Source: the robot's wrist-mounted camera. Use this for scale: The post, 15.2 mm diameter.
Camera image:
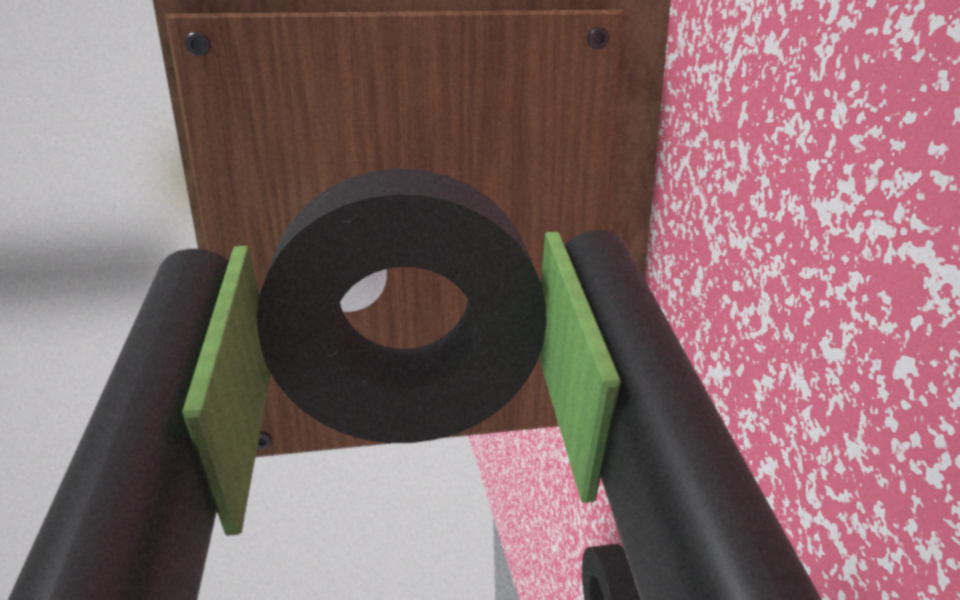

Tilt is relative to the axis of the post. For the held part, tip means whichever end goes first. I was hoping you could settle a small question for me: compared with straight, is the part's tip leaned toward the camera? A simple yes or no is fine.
Yes
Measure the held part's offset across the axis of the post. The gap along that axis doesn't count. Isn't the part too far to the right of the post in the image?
Yes
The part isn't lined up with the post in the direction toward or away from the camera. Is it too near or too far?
Too near
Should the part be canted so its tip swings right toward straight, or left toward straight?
Left
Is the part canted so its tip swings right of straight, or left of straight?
Right
